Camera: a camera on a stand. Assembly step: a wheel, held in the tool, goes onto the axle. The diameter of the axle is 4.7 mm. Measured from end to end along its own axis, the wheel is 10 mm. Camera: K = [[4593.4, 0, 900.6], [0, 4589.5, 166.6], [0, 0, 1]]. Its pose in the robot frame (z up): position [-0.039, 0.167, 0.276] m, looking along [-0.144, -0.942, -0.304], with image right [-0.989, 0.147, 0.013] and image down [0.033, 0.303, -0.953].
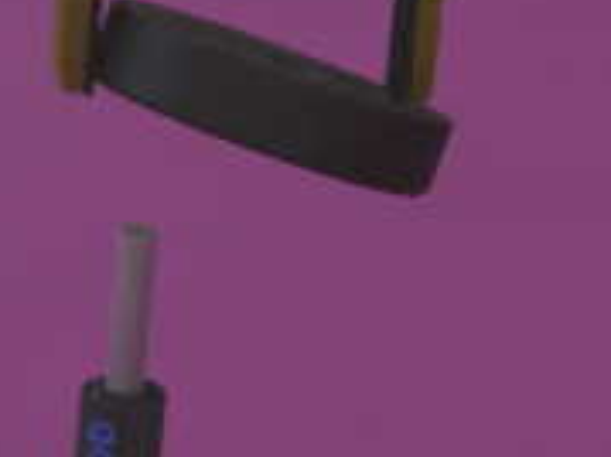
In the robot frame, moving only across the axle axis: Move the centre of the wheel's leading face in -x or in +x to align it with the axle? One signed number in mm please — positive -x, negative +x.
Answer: -13.8
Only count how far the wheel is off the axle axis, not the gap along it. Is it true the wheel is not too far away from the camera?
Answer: No
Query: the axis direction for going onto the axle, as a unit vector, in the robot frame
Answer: [0.13, 0.00, -0.99]
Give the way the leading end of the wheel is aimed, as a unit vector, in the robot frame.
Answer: [0.38, 0.18, -0.91]
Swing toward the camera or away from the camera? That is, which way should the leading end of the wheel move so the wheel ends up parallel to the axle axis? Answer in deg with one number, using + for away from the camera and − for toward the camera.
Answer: +11
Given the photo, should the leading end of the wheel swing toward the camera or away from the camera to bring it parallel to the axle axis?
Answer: away
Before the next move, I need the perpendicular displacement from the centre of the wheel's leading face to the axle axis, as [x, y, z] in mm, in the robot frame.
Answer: [13.8, 14.5, 1.7]
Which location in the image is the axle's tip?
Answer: (139, 231)
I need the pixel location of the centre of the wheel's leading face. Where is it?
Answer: (256, 134)
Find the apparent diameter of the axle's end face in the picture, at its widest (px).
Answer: 38 px
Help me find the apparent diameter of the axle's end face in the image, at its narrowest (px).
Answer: 12 px
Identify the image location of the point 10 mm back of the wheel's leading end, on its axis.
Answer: (283, 61)
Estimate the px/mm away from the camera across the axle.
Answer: 2.5
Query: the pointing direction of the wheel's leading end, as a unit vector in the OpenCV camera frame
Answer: [-0.36, 0.93, 0.05]
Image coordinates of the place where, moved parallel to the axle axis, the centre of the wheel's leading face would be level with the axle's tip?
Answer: (249, 204)
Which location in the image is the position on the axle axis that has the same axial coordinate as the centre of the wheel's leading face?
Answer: (146, 158)
